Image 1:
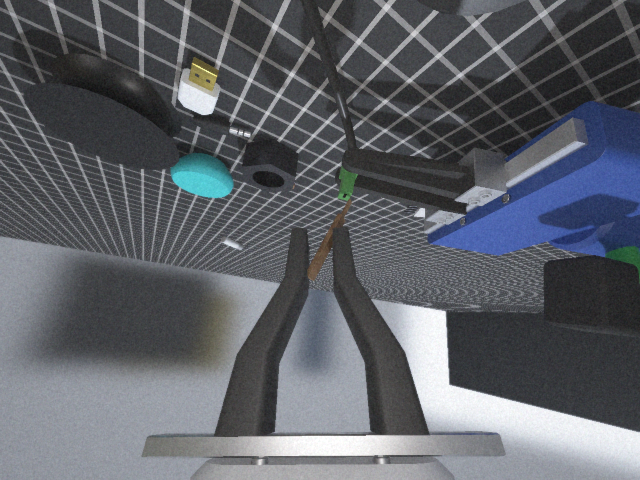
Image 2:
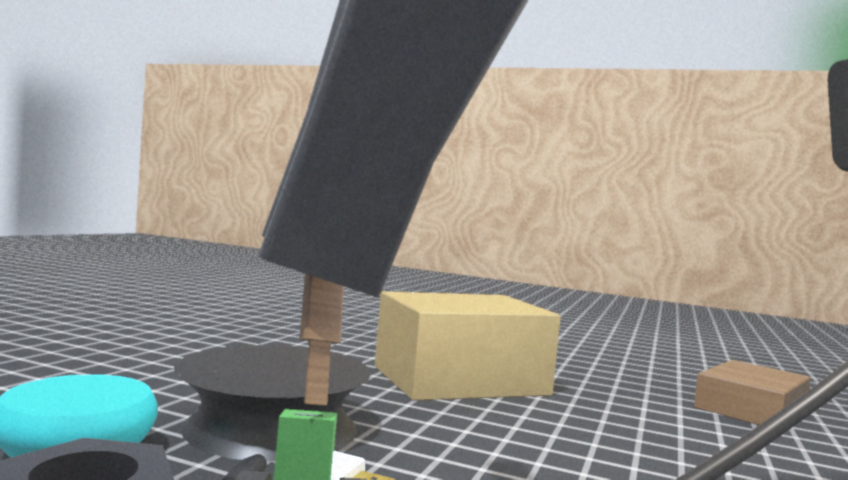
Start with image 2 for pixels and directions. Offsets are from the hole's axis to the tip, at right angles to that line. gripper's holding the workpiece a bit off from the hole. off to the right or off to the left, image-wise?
to the right
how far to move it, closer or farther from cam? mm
farther, 3.5 mm
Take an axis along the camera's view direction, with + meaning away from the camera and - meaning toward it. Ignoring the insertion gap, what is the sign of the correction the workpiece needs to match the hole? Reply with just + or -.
+
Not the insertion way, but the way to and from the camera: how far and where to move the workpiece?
3.5 mm farther from the camera
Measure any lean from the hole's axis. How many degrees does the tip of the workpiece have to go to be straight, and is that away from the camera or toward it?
15°, away from the camera
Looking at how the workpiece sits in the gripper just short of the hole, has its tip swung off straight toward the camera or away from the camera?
Its tip has swung 15° toward the camera.
